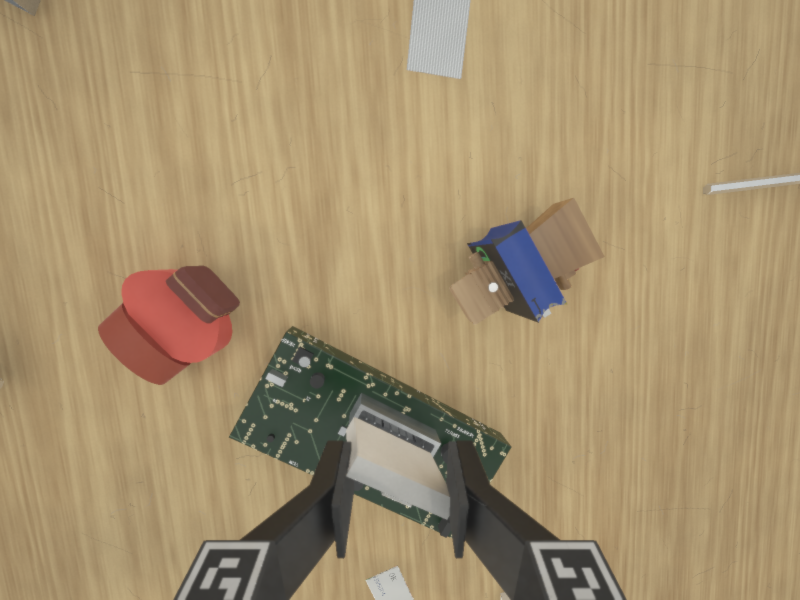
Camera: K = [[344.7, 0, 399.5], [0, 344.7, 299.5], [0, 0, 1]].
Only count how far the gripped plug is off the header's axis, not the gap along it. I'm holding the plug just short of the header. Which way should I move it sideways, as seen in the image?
Right.
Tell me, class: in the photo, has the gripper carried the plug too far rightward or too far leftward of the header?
It has carried it too far leftward.
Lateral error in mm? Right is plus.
-3 mm
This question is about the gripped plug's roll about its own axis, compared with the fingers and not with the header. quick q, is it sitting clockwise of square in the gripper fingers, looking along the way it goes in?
yes
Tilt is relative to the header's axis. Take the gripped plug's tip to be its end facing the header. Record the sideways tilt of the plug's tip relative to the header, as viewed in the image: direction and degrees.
Left, 5°
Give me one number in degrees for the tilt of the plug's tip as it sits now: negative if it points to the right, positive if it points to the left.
+5°
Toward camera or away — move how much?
5 mm away from the camera.
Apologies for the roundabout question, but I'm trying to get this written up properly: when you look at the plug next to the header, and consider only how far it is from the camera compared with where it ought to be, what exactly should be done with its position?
Move it farther from the camera
